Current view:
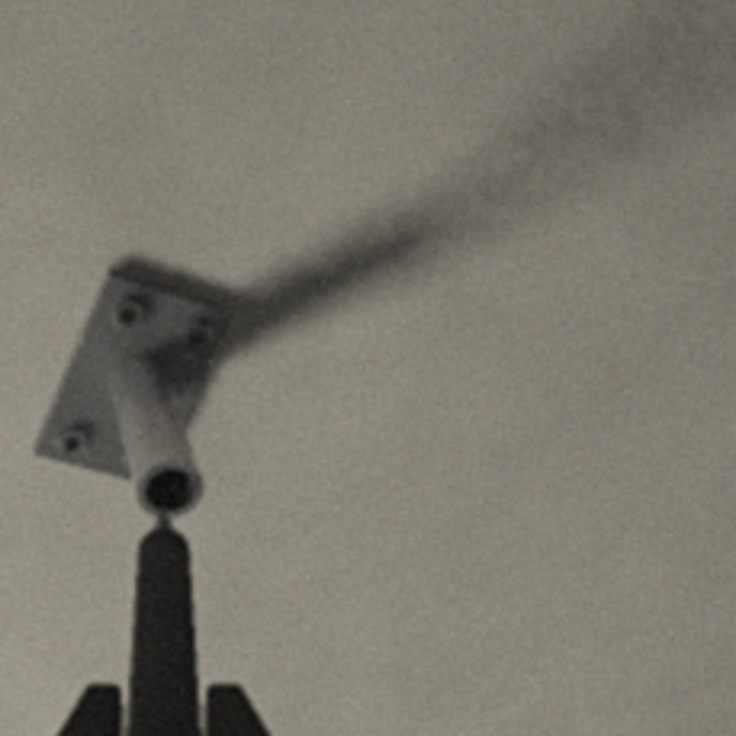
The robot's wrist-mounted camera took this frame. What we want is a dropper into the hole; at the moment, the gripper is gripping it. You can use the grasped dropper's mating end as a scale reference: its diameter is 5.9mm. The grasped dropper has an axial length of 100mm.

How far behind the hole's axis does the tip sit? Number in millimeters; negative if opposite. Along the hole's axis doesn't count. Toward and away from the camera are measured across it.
2.4
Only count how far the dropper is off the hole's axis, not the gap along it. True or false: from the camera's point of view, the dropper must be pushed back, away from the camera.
False
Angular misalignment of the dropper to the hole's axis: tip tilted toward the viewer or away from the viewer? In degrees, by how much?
20 degrees away
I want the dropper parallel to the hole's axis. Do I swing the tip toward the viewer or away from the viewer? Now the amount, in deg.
20 degrees toward
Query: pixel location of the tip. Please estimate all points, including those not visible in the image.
[163, 510]
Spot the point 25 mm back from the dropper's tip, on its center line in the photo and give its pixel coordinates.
[163, 558]
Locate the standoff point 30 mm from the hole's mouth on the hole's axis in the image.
[203, 606]
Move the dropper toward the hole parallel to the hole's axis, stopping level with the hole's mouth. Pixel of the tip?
[162, 505]
